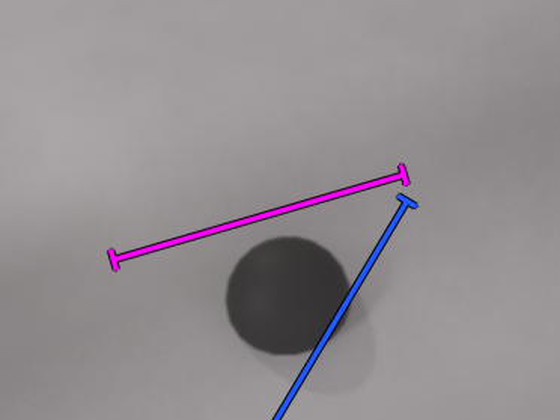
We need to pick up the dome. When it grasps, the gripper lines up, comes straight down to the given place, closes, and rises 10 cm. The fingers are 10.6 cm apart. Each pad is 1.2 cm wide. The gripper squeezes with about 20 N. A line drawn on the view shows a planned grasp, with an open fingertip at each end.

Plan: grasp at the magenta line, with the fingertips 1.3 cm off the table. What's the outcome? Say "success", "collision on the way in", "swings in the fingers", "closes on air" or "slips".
closes on air
